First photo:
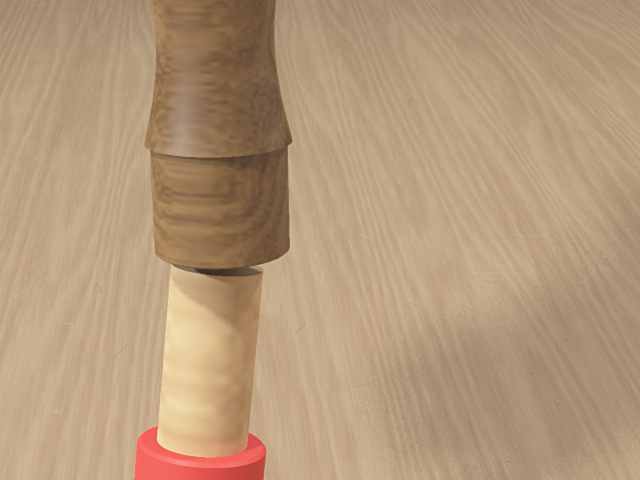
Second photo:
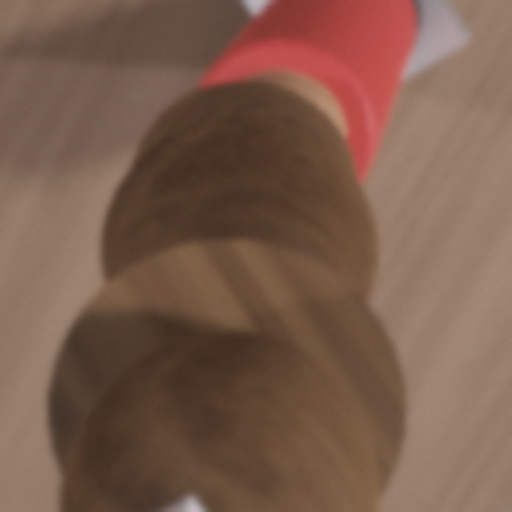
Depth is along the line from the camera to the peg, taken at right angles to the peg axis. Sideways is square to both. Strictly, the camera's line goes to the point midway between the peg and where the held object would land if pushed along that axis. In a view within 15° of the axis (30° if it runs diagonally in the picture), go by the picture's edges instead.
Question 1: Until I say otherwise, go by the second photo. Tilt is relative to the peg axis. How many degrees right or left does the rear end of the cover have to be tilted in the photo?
7° left.

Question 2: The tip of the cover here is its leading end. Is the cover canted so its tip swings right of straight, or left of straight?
Left

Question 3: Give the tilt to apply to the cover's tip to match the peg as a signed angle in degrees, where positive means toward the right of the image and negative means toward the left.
+7°

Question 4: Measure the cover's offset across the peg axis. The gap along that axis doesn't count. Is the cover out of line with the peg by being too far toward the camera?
Yes

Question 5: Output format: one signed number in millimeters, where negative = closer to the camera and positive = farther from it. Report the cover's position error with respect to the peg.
-4

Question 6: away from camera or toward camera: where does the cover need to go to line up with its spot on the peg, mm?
away from camera, 4 mm

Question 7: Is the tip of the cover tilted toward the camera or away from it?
away
